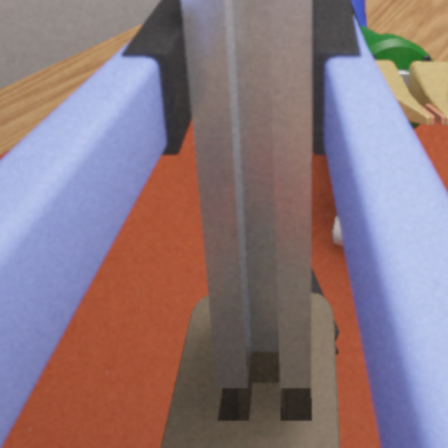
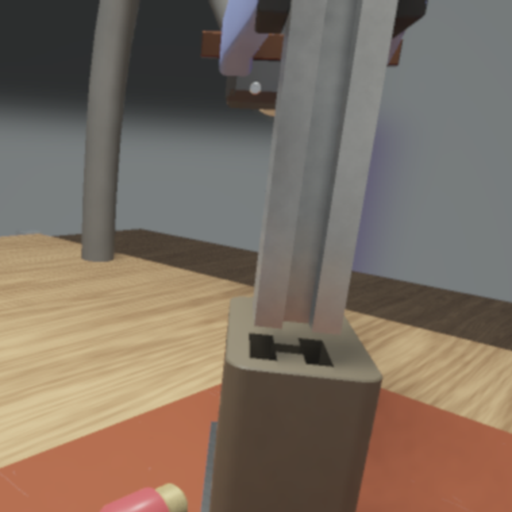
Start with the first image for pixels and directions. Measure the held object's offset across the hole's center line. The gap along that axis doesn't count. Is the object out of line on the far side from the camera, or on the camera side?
On the far side from the camera, 1.3 mm.
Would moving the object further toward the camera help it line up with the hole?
Yes
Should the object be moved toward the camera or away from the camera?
toward the camera
